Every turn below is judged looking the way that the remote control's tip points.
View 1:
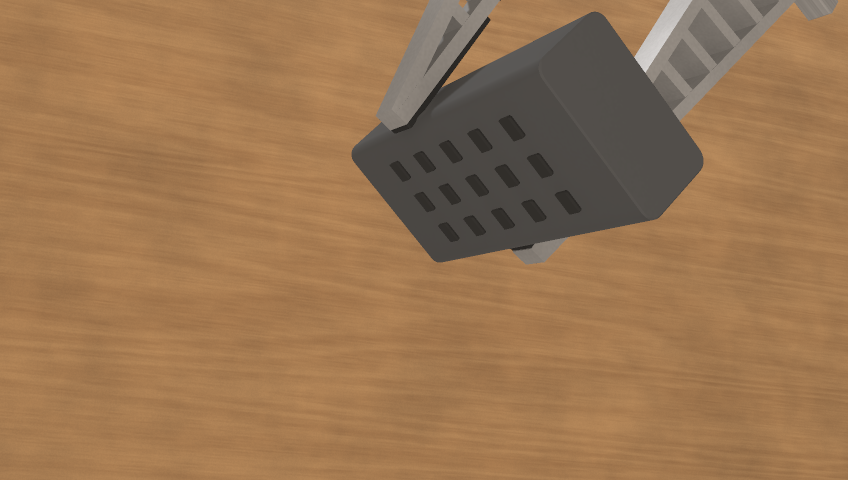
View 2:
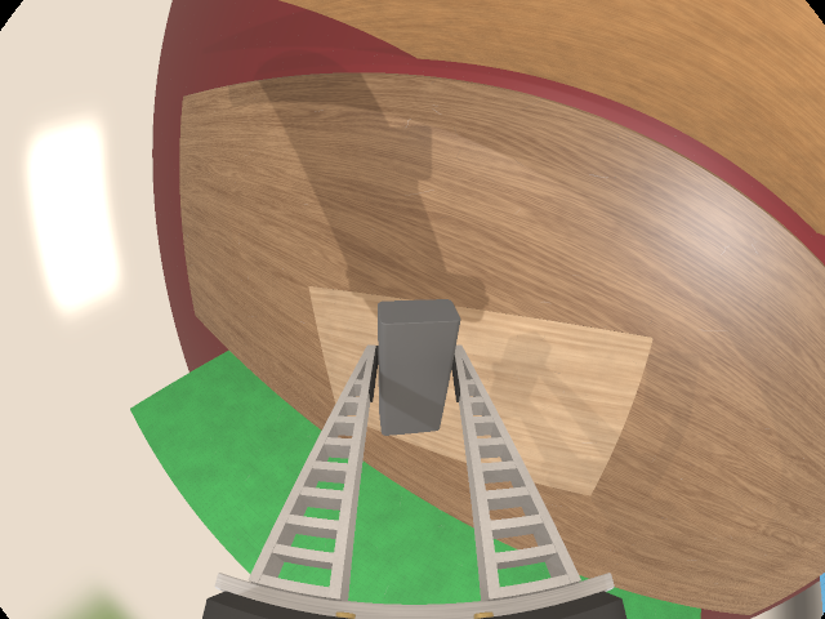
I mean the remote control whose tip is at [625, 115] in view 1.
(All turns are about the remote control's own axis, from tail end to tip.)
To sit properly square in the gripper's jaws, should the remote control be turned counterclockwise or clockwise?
Clockwise
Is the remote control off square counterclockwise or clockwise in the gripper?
Counterclockwise
